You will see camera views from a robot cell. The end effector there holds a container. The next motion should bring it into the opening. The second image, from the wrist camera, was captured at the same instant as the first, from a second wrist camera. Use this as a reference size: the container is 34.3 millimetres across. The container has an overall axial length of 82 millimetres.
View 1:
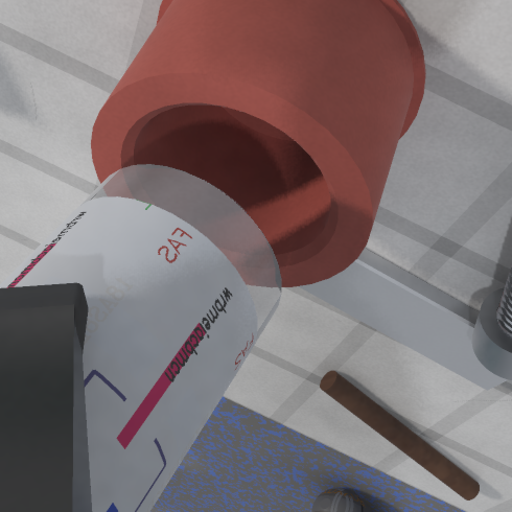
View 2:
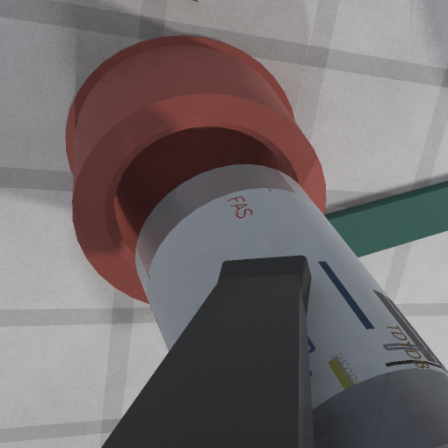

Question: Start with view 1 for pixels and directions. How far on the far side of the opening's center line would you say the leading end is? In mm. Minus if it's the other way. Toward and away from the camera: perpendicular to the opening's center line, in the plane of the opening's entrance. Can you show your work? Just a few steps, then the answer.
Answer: View 1: leading end at (190, 246), opening at (226, 193)
View 2: leading end at (227, 237), opening at (208, 210)
Let g be the gap along the axis, d the offset away from view 1's camera, and s the offset to the right in view 1
s ≈ -1.6 mm
In view 1 it looks 10.3 mm out along the axis: 0.77 g + 0.63 d = 10.3
In view 2 it looks 6.0 mm out along the axis: 0.48 g - 0.82 d - 0.32 s = 6.0
Solving: g = 12.7 mm, d = 0.8 mm
Answer: 0.8
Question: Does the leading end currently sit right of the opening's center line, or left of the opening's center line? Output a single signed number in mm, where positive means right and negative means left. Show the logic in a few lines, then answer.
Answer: Leading end at (190, 246), opening at (226, 193)
Gap along the axis ≈ 12.7 mm
Pushed straight in, it lands at (216, 191)
Its miss has a component of 9.4 px left
Scale that way ≈ 5.87 px/mm
Offset = 9.4 / 5.87 = 1.6 mm
Answer: -1.6
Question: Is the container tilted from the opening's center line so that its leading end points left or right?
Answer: Right
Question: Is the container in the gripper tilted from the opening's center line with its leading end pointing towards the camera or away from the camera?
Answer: Away
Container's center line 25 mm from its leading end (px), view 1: (103, 355)
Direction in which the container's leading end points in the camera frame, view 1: [0.47, -0.60, 0.65]
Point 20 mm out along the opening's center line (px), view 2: (224, 260)
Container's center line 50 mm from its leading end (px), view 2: (341, 431)
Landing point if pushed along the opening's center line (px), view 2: (217, 207)
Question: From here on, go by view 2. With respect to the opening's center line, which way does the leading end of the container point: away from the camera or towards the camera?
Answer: Towards
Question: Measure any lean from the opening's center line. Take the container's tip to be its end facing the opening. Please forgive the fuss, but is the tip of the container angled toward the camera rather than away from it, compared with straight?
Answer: Yes
